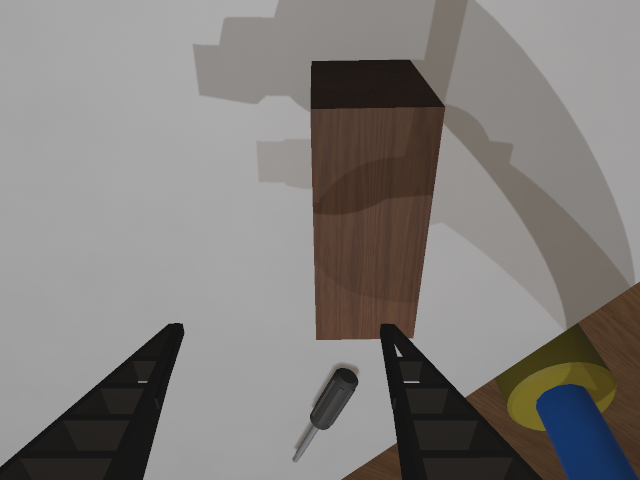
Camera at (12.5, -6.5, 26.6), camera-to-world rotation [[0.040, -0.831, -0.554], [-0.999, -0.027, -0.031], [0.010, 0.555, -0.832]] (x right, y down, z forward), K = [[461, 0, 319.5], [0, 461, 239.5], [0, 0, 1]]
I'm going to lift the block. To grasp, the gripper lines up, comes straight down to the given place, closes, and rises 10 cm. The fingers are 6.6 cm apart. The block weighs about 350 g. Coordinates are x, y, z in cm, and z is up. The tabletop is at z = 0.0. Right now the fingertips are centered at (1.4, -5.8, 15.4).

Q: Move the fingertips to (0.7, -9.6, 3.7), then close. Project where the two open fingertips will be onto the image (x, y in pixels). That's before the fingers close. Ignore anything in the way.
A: (303, 188) and (421, 189)

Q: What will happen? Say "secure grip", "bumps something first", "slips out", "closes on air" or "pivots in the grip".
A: secure grip

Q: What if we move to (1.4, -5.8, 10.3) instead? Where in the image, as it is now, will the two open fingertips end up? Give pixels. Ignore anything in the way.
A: (211, 243) and (366, 244)

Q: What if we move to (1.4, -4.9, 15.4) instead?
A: (156, 327) and (352, 327)
